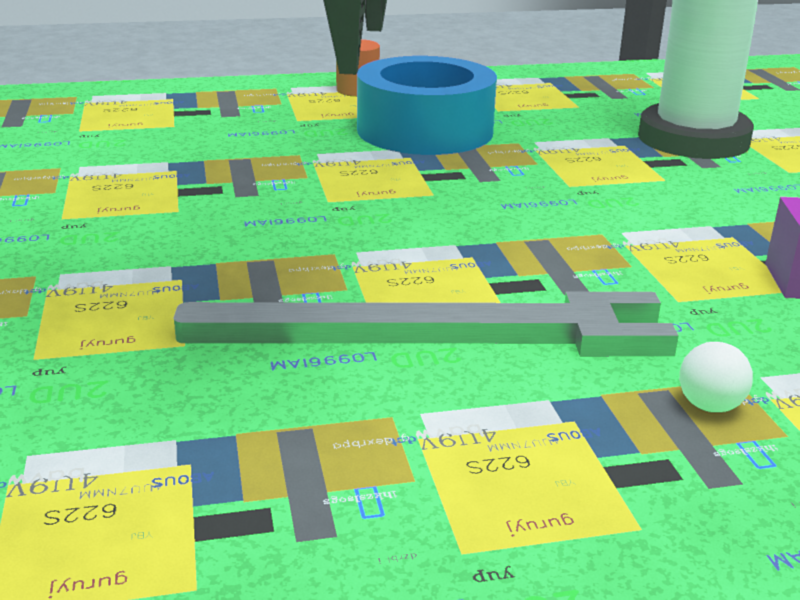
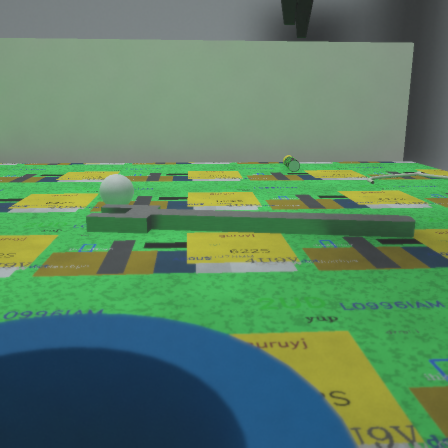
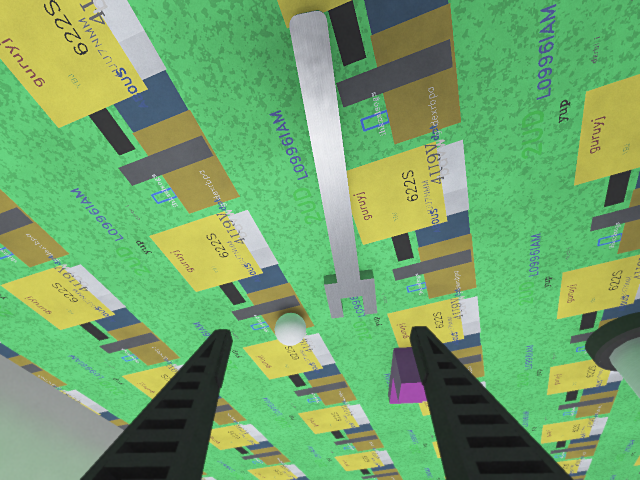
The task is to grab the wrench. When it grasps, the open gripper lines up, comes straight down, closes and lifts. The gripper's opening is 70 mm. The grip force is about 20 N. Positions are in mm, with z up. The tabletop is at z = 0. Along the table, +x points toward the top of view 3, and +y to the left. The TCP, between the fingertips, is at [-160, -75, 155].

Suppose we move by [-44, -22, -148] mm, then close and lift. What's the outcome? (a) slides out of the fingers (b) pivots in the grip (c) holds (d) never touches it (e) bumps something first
c

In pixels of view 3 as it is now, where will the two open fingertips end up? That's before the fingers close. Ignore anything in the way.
[303, 220] and [386, 219]

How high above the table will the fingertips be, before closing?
8 mm

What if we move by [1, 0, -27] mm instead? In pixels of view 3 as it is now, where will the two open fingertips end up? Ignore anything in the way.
[243, 283] and [396, 280]

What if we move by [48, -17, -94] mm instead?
[285, 133] and [415, 131]

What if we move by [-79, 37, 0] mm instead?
[187, 427] and [317, 425]

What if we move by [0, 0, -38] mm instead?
[247, 270] and [392, 268]

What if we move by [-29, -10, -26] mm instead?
[270, 327] and [407, 325]

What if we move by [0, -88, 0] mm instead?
[455, 333] and [632, 330]

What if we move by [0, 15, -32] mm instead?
[213, 278] and [362, 276]

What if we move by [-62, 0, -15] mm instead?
[256, 383] and [384, 381]
